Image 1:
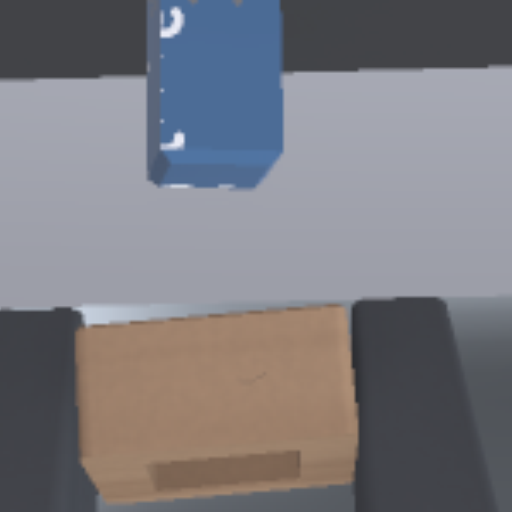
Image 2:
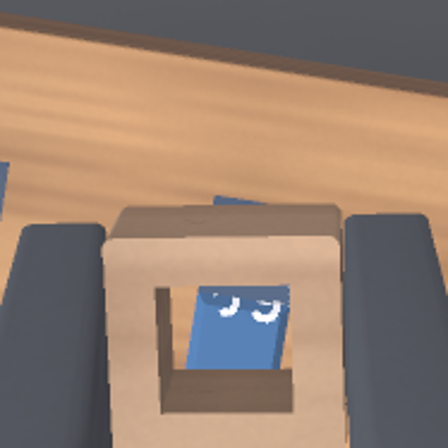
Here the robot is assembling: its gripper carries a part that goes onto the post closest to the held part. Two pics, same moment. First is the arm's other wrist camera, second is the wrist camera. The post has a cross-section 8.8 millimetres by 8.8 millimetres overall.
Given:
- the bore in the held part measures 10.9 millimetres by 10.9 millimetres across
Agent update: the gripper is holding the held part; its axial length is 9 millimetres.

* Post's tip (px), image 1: (213, 176)
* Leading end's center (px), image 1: (216, 347)
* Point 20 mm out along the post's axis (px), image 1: (216, 456)
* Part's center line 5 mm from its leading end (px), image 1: (221, 414)
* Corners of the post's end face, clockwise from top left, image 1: (170, 163), (270, 165), (253, 189), (159, 187)
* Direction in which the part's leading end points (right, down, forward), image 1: [-0.08, -0.91, 0.40]
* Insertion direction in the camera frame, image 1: [-0.02, -0.95, 0.31]
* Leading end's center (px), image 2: (233, 309)
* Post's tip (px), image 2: (236, 346)
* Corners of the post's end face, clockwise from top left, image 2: (204, 304), (280, 315), (268, 389), (193, 377)
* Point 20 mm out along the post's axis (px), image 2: (231, 416)
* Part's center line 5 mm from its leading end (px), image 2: (228, 331)
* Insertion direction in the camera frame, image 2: [-0.01, -0.06, 1.00]
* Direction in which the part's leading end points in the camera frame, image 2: [0.05, -0.16, 0.99]
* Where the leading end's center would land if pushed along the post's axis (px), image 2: (236, 277)
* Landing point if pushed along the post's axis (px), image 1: (214, 197)
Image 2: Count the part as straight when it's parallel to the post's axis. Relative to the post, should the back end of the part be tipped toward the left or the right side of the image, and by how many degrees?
Toward the right side, 3 degrees
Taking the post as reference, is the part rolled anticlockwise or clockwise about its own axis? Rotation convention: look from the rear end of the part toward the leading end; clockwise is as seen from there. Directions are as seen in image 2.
Anticlockwise
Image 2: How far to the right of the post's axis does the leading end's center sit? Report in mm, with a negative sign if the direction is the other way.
-0.5
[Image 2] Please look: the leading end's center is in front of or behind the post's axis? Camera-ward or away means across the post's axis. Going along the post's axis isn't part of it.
In front
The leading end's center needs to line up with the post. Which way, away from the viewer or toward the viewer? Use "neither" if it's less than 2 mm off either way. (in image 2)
Away
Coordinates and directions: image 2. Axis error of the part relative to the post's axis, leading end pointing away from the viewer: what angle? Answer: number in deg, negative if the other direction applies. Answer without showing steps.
-6
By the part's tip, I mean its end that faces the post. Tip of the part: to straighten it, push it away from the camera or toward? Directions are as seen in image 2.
Away
